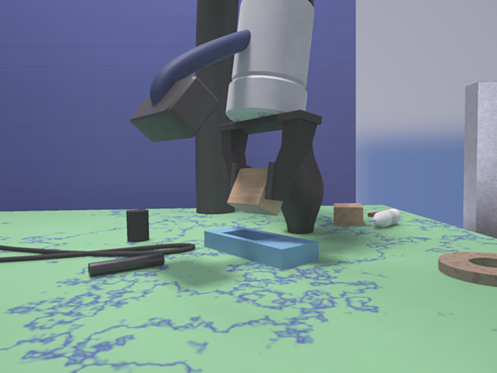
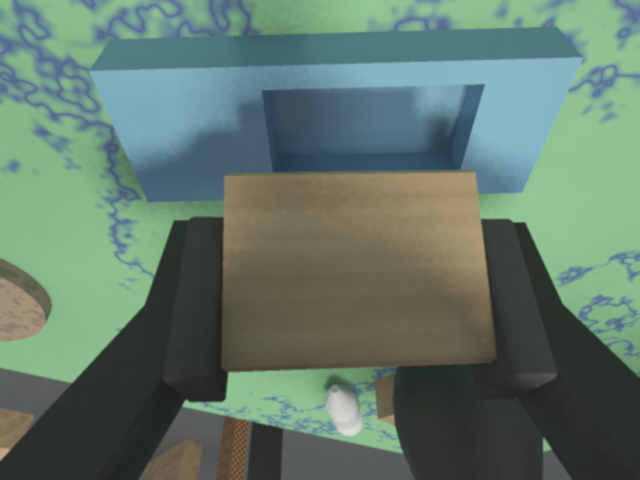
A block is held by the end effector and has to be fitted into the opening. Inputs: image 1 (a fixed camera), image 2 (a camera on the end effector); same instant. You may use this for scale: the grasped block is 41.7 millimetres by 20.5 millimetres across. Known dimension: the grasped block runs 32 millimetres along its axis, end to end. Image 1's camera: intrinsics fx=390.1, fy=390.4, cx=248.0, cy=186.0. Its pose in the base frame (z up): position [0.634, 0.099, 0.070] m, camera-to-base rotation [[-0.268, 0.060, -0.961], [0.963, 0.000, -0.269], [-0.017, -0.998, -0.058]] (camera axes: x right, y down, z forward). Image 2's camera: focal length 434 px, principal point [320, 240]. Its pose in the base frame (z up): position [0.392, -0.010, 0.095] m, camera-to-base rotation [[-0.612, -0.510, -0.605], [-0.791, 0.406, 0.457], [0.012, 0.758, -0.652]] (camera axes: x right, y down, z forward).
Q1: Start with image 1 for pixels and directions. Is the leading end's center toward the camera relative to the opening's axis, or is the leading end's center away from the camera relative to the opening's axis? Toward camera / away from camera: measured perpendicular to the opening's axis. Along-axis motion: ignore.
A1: Toward

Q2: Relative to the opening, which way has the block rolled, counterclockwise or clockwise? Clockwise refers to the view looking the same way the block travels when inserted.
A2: Clockwise

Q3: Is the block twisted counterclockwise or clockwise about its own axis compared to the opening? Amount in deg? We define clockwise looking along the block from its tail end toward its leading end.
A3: Clockwise, 3 deg

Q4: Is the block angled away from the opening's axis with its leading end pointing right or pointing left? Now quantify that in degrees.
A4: Left, 21 deg

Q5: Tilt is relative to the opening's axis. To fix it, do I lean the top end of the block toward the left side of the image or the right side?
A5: Left side

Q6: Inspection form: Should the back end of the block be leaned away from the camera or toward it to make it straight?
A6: The back end should be leaned 19° toward the camera.

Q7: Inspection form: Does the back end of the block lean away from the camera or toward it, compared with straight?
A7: The back end leans 19° away from the camera.

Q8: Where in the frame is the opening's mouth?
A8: [249, 234]

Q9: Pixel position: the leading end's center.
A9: [251, 209]

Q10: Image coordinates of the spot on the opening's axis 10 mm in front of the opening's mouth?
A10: [249, 222]

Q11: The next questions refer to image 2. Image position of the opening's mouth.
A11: [369, 136]

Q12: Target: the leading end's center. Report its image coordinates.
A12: [345, 190]

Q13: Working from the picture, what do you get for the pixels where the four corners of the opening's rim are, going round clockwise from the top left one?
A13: [261, 90], [485, 84], [458, 175], [273, 180]

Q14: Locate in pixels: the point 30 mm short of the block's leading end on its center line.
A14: [353, 354]

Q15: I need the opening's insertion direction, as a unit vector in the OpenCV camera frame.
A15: [-0.01, -0.76, 0.65]

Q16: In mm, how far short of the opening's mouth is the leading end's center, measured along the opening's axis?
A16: 21 mm

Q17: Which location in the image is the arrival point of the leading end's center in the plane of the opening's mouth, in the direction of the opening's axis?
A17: [340, 126]

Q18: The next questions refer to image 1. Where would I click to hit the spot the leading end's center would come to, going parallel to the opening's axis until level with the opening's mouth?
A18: [251, 236]
